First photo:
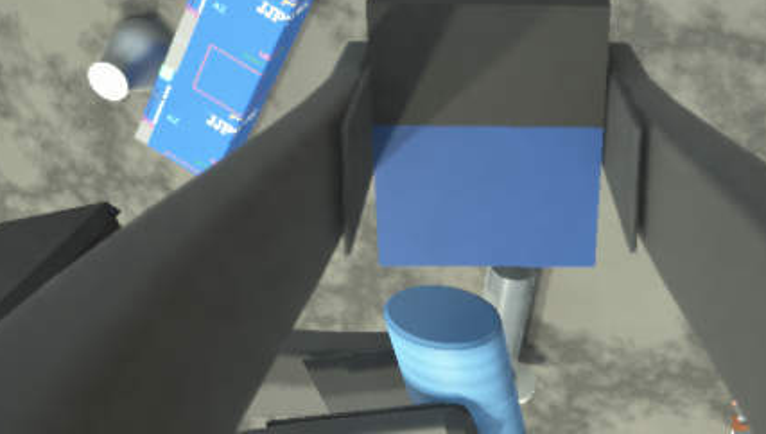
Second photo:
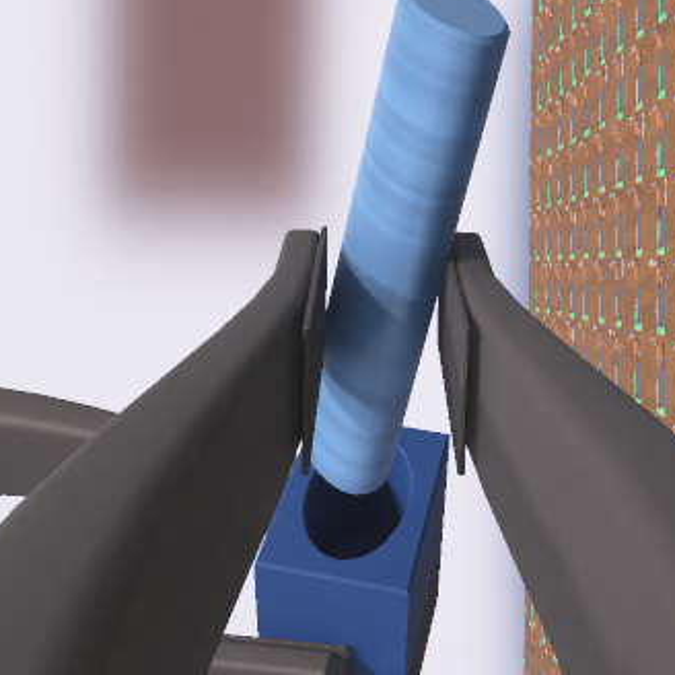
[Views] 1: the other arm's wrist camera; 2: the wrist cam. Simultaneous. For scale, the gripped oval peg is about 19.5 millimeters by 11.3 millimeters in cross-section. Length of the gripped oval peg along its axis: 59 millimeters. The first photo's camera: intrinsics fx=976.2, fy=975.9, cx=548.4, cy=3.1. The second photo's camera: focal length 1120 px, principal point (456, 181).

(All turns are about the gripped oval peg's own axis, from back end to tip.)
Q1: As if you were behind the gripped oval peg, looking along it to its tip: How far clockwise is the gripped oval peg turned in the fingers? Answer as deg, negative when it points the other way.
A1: -11

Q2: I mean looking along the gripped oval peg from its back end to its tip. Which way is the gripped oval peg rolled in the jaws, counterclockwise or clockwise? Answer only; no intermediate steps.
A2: counterclockwise
